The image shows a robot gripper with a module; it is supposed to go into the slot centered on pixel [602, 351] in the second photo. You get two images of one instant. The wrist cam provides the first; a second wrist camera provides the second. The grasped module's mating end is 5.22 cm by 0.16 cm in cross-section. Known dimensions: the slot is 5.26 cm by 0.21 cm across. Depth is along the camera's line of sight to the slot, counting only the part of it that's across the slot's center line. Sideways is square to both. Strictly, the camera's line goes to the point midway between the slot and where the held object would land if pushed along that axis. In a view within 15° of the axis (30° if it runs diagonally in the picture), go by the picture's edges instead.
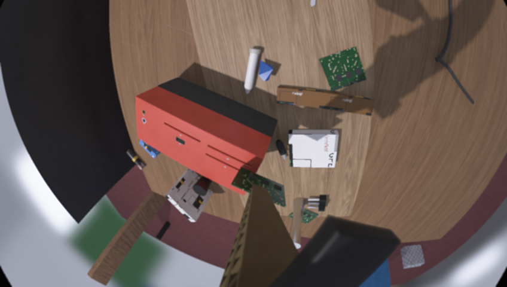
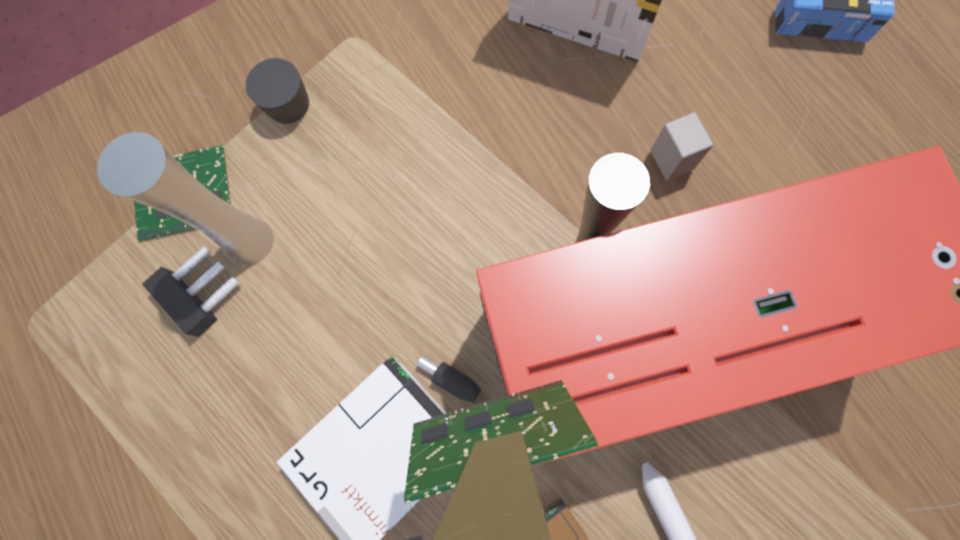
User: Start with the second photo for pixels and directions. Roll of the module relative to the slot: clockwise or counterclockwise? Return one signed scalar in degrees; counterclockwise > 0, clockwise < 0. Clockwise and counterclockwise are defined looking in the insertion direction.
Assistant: 1

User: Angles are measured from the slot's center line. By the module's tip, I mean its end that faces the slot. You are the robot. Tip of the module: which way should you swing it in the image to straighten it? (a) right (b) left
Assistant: a

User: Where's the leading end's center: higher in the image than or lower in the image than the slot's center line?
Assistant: lower

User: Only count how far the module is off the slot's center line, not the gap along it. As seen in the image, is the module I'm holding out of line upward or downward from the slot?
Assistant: downward

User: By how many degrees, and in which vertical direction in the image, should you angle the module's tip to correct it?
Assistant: 23° down

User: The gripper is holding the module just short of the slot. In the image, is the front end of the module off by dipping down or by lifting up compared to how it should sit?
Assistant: up

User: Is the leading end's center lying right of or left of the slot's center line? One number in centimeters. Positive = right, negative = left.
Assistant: -3.9

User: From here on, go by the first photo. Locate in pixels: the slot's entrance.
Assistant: (226, 164)

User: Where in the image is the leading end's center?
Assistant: (262, 176)

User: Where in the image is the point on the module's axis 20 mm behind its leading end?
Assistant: (260, 184)

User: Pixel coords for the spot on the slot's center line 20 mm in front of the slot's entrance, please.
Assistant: (218, 175)

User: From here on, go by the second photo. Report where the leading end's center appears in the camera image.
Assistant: (488, 403)

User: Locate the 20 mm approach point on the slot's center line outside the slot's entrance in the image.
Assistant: (613, 344)

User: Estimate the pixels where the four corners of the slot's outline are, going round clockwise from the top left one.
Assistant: (528, 368), (673, 328), (675, 334), (530, 374)

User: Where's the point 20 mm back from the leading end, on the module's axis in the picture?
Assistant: (493, 428)

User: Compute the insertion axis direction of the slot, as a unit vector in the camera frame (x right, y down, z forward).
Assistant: [0.03, 0.23, 0.97]

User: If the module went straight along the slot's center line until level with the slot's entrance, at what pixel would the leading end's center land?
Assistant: (488, 403)

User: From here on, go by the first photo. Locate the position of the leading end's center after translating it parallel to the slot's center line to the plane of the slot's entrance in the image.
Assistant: (262, 176)
